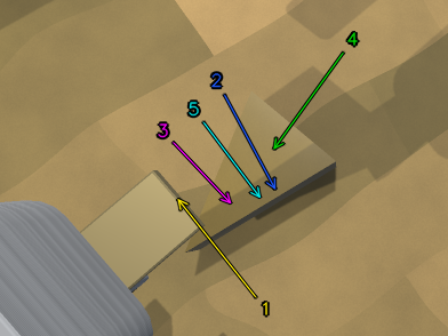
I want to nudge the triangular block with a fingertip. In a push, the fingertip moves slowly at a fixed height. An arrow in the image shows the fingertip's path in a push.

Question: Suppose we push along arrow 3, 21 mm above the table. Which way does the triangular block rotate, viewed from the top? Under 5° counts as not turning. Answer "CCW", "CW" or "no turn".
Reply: CCW
